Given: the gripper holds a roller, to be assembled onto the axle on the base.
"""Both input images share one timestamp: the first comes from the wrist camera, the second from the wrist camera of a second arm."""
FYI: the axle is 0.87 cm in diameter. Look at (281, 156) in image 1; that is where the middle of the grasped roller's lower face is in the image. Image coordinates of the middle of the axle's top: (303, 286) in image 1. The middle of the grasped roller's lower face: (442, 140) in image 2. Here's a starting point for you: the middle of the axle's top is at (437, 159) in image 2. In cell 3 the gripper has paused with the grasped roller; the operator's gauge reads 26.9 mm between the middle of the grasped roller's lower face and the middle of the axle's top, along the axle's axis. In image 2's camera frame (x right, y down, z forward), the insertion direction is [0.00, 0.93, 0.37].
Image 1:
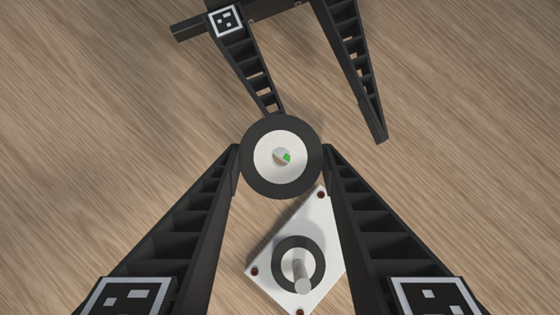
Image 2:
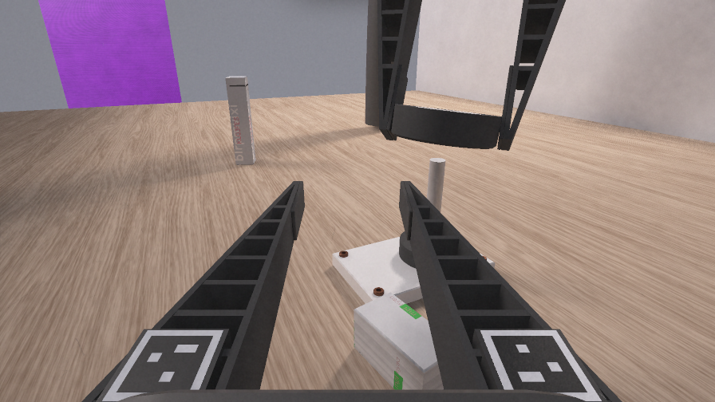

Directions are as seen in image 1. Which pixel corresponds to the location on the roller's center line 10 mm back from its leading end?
(280, 157)
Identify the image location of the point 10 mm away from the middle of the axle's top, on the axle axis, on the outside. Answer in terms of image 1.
(304, 292)
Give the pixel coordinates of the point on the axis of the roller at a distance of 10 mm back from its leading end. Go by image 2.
(446, 112)
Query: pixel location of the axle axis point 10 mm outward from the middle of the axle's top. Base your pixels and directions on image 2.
(439, 142)
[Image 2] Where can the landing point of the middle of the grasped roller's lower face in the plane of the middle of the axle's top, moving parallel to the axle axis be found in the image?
(435, 207)
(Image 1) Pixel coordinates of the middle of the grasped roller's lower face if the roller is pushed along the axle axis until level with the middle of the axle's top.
(281, 160)
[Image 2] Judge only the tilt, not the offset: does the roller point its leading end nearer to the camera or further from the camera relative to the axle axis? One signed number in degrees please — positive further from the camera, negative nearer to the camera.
-8
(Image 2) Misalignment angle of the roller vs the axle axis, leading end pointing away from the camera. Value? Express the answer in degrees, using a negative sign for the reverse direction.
-8
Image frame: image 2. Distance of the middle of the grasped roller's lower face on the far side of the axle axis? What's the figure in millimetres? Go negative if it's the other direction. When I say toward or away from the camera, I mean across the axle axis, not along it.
-68
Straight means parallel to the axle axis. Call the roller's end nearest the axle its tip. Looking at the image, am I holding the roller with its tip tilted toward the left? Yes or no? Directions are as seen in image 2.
Yes
